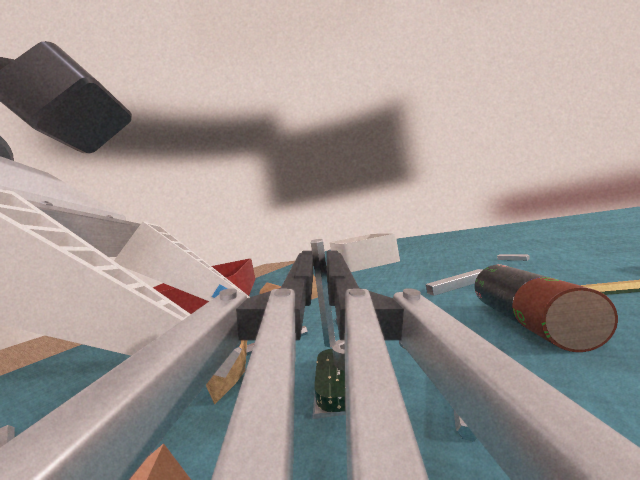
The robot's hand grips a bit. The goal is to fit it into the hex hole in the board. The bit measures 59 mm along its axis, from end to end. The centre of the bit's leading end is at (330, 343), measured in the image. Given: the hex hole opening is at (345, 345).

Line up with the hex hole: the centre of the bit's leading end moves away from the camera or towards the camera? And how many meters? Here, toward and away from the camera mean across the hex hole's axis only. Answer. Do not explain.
away, 0.0012 m

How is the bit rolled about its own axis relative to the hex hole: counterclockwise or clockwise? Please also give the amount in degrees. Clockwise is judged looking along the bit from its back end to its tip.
Can't tell exactly from this view: probably between 11° clockwise and 23° counterclockwise. I'd look again from closer, or from another side.

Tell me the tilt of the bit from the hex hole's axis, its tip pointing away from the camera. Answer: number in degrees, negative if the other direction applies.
+11

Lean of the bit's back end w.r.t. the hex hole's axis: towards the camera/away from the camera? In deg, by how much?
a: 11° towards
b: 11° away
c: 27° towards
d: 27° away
a

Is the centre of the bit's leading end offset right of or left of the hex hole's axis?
left

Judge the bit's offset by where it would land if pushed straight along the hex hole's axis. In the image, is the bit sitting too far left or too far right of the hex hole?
Left

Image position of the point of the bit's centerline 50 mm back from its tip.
(319, 257)

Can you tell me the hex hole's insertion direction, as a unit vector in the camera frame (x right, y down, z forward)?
[0.11, 0.99, 0.05]

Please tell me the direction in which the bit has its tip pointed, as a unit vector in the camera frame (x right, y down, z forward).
[0.12, 0.96, 0.24]

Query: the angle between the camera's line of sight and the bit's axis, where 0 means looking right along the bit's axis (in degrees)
51°

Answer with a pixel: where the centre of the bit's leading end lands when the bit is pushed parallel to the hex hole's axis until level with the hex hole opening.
(330, 348)

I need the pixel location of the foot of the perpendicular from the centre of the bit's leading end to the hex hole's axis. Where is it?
(345, 341)

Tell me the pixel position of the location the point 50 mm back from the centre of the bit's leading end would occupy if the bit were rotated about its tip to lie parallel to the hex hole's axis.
(320, 253)
